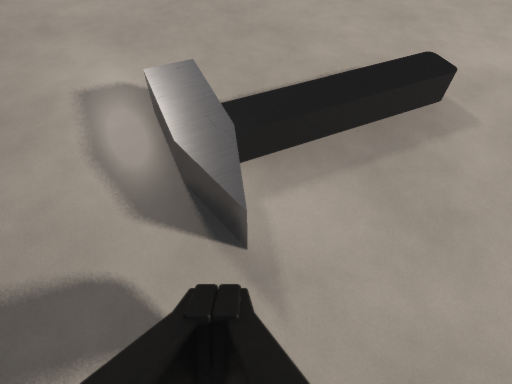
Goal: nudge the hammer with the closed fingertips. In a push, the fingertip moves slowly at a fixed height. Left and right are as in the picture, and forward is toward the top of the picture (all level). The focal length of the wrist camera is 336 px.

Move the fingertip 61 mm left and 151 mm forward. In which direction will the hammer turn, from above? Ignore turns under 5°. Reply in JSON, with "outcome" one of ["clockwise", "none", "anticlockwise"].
{"outcome": "none"}

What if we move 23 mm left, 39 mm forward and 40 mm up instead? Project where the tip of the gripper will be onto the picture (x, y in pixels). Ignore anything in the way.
(143, 145)

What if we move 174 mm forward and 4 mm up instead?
(236, 43)
